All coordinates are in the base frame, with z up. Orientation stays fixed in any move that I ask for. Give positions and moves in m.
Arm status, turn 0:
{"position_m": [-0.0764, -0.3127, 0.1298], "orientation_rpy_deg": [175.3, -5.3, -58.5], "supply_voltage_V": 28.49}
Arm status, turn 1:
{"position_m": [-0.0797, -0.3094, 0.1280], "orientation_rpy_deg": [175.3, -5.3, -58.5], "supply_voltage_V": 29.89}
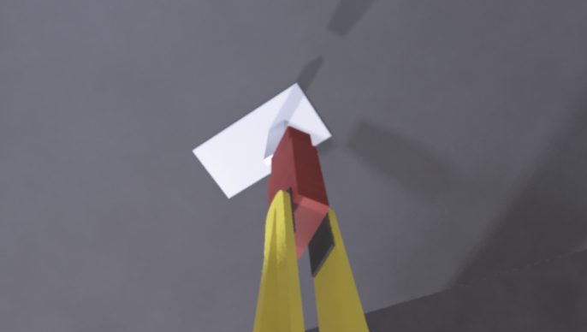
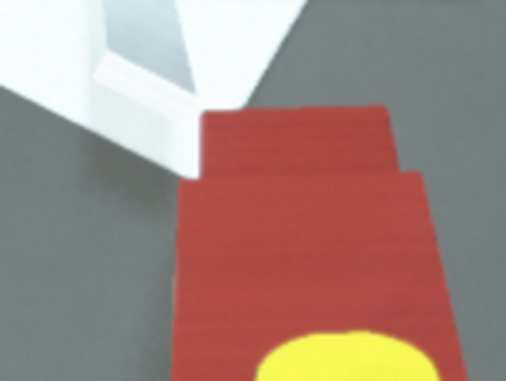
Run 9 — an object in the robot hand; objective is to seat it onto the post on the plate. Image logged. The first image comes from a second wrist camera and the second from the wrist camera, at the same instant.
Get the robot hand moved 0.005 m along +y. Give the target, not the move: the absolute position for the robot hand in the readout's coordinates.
[-0.0797, -0.3044, 0.1280]
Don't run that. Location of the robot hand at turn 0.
[-0.0764, -0.3127, 0.1298]
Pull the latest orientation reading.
[175.3, -5.3, -58.5]
